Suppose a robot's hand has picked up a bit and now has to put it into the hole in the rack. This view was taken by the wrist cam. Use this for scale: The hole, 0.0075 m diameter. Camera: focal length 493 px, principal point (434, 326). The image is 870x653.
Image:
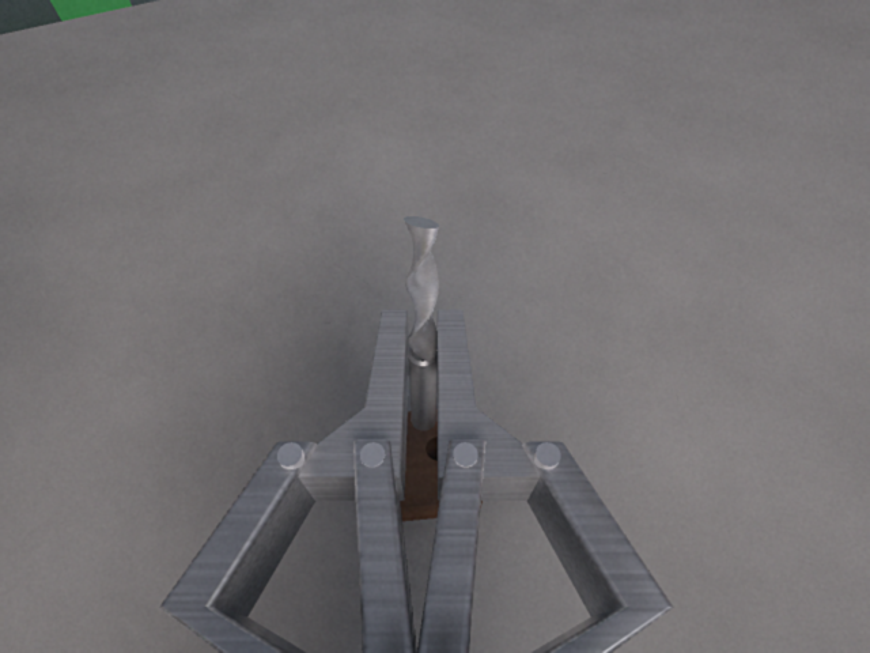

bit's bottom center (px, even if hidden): (423, 421)
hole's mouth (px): (438, 448)
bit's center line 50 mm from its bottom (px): (422, 292)
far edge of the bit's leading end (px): (423, 412)
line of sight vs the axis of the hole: 21°
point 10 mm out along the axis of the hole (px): (438, 435)
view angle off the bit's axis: 32°
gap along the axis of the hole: 11.6 mm
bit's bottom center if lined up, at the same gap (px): (438, 433)
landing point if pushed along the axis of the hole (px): (424, 437)
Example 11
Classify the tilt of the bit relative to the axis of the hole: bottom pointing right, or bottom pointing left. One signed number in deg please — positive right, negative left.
-1
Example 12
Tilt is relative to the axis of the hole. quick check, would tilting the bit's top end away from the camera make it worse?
yes
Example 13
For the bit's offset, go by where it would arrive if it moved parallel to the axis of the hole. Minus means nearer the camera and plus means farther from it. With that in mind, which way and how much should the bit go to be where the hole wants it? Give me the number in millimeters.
-3.8 mm
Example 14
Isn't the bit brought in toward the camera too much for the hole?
No
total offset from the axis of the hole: 5.5 mm
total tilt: 8°
